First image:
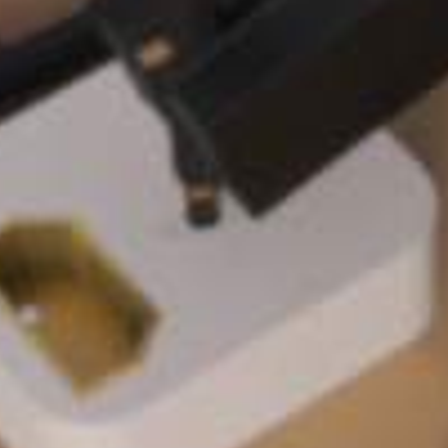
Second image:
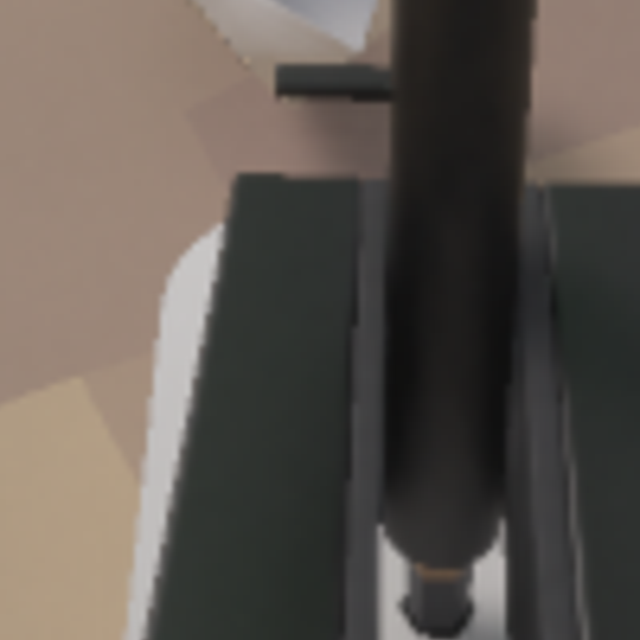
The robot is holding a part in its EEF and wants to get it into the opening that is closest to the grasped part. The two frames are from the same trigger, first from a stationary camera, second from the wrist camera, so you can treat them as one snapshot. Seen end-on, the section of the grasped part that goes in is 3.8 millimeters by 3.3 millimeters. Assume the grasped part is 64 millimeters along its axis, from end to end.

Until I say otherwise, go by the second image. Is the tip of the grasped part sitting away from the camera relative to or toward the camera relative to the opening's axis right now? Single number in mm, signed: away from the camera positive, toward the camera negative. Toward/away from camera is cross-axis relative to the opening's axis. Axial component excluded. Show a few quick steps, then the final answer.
The second image: leading end at (437, 605), opening at (437, 606)
The first image: leading end at (203, 214), opening at (203, 215)
Let g be the gap along the axis, d the offset away from the second image's camera, and s the offset to the right in the second image
s ≈ 0.0 mm
In the second image it looks 0.1 mm out along the axis: 0.53 g + 0.85 d = 0.1
In the first image it looks 0.1 mm out along the axis: 0.62 g - 0.38 d + 0.69 s = 0.1
Solving: g = 0.2 mm, d = 0.0 mm
=> 0.0
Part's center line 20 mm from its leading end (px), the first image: (193, 98)
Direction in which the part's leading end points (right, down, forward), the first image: [0.02, 0.64, 0.77]
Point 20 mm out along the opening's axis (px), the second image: (447, 391)
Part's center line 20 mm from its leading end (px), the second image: (447, 389)
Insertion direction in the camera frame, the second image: [0.00, 0.78, 0.63]
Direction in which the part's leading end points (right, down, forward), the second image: [0.00, 0.78, 0.63]
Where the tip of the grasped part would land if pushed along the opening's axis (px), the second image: (437, 606)
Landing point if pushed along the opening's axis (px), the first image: (203, 215)
